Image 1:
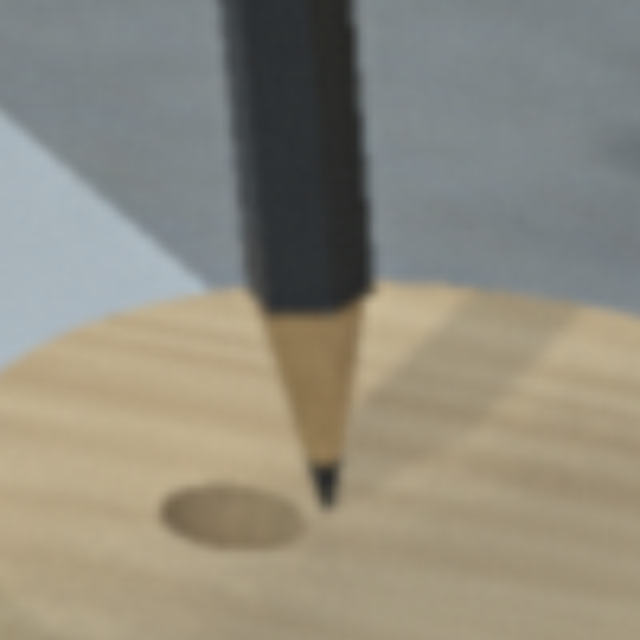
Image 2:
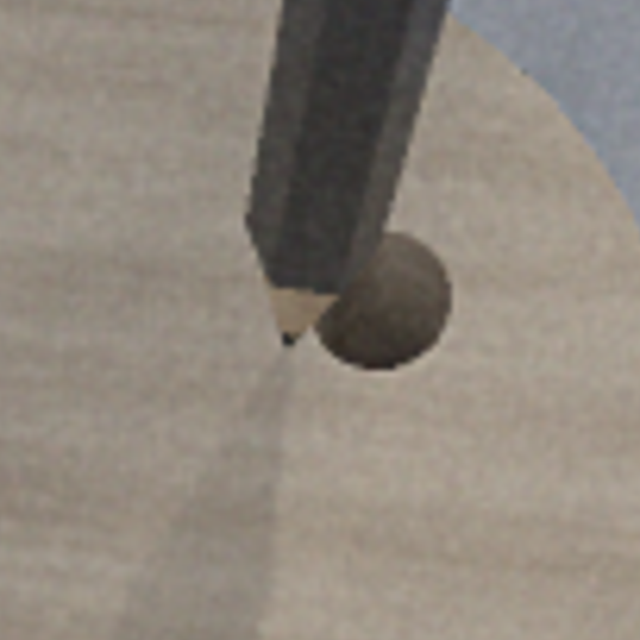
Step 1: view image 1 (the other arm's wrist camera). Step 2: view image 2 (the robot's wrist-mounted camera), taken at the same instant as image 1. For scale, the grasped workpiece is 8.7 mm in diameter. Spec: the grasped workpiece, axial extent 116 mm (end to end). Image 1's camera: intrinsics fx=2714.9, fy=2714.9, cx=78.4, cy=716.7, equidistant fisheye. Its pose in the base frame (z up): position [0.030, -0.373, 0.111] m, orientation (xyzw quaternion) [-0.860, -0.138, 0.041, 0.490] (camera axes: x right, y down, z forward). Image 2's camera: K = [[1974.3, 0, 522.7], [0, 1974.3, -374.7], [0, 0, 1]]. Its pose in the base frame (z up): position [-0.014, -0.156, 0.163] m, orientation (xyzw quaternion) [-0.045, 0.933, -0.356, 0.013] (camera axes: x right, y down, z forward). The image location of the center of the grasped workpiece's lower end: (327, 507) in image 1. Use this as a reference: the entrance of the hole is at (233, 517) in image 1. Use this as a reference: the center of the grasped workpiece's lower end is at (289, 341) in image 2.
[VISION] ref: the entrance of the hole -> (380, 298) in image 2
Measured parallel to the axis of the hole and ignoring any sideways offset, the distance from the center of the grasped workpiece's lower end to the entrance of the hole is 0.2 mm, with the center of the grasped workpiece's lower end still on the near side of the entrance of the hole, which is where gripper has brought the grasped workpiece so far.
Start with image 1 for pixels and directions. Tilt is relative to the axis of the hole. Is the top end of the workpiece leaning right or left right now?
Left
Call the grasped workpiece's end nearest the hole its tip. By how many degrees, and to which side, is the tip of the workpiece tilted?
10.0° to the right
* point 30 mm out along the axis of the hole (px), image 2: (356, 89)
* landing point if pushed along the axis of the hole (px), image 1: (327, 510)
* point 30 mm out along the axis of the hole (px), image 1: (275, 95)
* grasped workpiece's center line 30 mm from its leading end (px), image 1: (294, 91)
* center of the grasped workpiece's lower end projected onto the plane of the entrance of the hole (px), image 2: (289, 342)
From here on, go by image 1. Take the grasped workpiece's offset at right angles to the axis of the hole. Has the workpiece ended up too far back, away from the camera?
Yes
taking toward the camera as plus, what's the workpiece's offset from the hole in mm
-2.7 mm
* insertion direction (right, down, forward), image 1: [-0.06, 0.85, 0.52]
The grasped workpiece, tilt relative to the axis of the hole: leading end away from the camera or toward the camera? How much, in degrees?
away, 1.3 degrees
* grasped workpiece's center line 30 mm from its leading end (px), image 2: (338, 123)
